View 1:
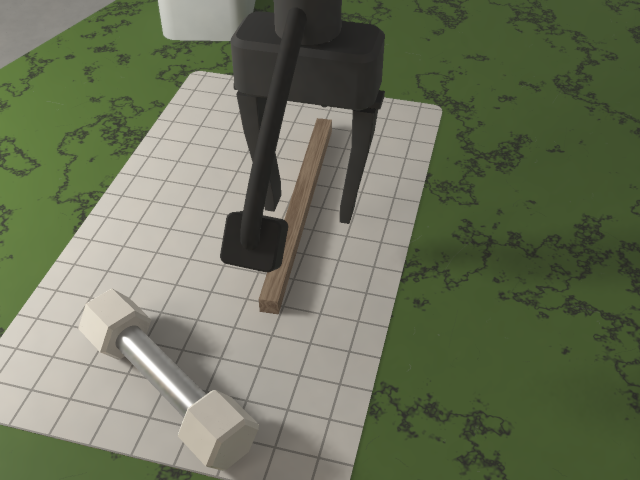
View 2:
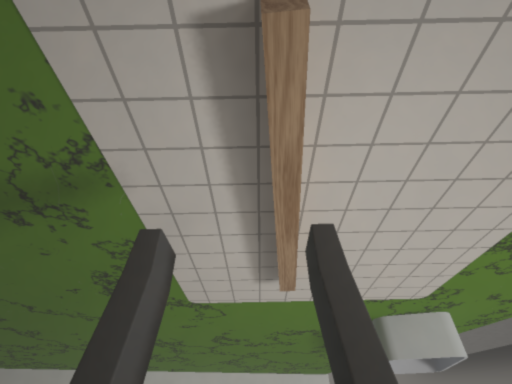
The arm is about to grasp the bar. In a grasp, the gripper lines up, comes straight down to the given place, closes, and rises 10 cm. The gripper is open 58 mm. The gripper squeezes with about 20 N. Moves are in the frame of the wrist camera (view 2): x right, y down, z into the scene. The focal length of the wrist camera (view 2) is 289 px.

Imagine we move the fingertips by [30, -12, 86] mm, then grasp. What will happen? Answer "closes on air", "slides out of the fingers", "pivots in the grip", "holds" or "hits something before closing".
holds
